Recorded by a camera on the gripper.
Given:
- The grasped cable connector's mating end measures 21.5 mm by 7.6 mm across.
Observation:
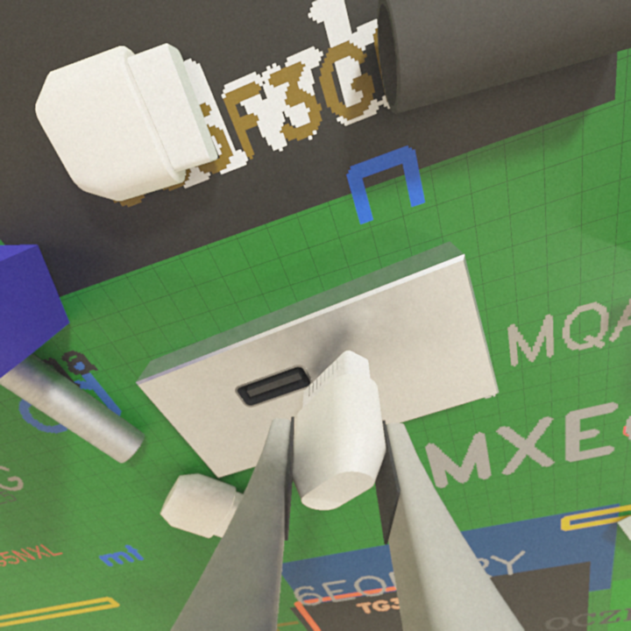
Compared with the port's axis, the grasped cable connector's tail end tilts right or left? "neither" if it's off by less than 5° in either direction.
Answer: neither
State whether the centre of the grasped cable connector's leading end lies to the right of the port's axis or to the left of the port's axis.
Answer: Right
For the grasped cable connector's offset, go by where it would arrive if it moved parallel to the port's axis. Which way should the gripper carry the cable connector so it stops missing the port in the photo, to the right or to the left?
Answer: It should carry it to the left.
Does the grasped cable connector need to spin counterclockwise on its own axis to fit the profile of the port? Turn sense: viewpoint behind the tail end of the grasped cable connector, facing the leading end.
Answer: No
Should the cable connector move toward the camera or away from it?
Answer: away
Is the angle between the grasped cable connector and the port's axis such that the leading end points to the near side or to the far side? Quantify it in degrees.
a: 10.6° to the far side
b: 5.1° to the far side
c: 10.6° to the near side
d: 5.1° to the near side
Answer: c
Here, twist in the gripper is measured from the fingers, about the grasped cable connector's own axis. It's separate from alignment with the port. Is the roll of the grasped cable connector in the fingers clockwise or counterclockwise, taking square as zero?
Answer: Clockwise
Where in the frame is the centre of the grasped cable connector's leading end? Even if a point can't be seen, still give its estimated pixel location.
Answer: (334, 377)
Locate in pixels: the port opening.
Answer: (273, 386)
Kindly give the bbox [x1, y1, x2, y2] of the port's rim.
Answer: [237, 366, 310, 405]
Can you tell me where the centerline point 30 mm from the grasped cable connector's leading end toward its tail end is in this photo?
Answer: (336, 487)
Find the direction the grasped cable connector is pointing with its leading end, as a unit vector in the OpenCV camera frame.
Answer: [0.03, -0.64, 0.77]
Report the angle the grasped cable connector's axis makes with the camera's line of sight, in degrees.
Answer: 48.7°
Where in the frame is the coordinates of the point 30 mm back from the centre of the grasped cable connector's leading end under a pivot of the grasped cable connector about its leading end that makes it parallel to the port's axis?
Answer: (340, 471)
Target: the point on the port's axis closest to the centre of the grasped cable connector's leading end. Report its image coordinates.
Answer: (271, 398)
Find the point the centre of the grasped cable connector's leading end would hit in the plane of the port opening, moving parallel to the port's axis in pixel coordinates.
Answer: (333, 366)
